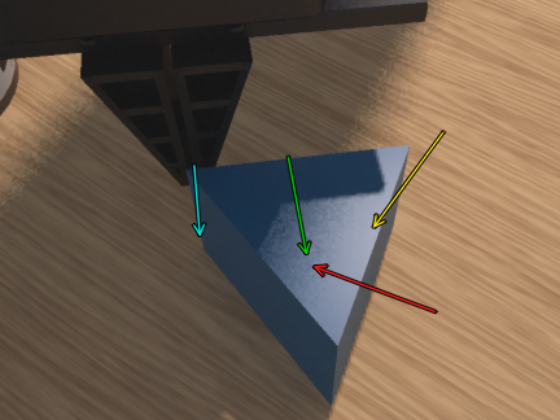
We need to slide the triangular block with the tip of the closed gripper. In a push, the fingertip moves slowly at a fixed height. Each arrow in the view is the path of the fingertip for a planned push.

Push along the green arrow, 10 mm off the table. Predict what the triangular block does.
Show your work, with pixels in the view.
The push goes from (288, 156) to (306, 253).
In the view, it goes mostly down.
The center of mass is at (310, 253). Projected to the push's height, it's at (309, 272).
The push's line passes through the center of mass.
Pushing down, through the center of mass, slides it with almost no turn.
Answer: It slides along with almost no turn.
